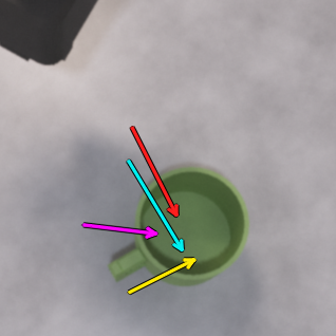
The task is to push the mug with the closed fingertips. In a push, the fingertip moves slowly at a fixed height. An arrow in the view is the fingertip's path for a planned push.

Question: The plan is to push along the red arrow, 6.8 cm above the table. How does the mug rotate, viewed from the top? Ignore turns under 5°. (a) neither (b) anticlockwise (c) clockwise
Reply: a

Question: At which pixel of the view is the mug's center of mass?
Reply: (181, 235)

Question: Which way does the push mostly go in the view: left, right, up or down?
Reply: down

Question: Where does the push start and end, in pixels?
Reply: From (132, 127) to (176, 215)
